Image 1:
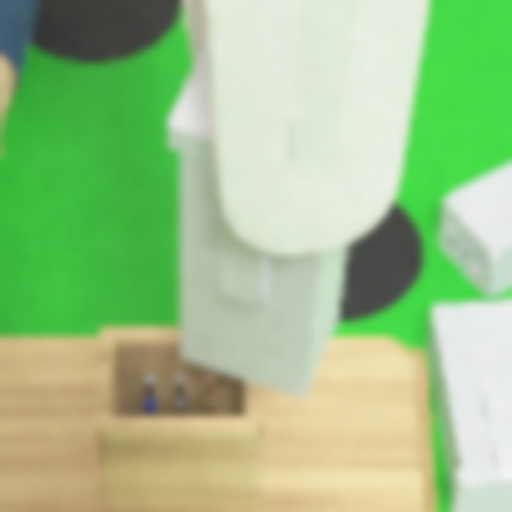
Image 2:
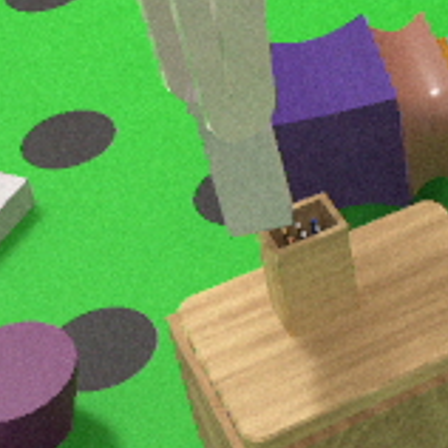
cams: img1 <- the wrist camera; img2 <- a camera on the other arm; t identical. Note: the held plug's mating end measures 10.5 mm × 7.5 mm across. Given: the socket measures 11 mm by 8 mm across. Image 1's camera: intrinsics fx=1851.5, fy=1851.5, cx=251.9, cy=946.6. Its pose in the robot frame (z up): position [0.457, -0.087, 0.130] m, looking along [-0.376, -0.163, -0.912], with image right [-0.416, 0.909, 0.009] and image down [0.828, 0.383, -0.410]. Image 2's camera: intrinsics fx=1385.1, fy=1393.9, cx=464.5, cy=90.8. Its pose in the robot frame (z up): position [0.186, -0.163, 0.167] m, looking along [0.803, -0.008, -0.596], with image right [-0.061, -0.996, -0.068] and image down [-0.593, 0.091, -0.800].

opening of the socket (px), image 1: [179, 377]
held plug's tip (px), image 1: [258, 342]
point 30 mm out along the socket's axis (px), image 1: [167, 69]
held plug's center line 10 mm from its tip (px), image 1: [263, 263]
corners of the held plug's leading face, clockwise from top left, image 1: [213, 284], [335, 325], [304, 401], [180, 359]
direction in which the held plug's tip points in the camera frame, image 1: [-0.04, 0.28, 0.96]
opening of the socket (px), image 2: [300, 223]
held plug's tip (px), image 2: [261, 219]
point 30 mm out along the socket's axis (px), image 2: [273, 80]
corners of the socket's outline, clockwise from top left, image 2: [261, 221], [319, 198], [338, 224], [279, 248]
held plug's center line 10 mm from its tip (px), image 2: [247, 169]
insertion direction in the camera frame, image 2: [0.07, 0.80, 0.60]
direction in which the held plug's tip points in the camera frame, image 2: [0.16, 0.85, 0.50]
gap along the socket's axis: 0.40 cm
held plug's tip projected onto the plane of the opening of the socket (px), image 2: [265, 237]
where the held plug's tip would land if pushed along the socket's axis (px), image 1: [258, 377]
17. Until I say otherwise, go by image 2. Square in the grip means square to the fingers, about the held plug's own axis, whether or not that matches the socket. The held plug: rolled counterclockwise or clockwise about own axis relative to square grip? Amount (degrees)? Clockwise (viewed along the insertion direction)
29° clockwise
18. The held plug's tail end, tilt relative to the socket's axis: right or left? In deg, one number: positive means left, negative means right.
4
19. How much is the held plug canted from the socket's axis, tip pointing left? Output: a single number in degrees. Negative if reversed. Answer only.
-4
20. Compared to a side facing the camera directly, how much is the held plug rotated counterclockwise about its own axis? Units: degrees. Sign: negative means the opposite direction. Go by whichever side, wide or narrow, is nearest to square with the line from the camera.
-8
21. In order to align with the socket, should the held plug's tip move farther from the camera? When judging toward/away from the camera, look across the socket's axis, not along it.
yes
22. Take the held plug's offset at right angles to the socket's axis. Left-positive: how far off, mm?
6.2 mm
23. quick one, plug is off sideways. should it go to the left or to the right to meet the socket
to the right
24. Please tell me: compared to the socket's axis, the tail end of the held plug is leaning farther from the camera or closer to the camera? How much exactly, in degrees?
7° farther
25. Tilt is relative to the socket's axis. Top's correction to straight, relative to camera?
7° toward the camera.
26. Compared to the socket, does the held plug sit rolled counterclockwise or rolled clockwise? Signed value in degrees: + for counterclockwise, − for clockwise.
-20
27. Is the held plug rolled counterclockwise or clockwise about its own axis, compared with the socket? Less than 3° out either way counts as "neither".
clockwise
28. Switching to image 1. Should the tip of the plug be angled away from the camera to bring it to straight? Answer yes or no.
no
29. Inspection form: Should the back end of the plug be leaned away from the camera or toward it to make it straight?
The back end should be leaned 8° away from the camera.
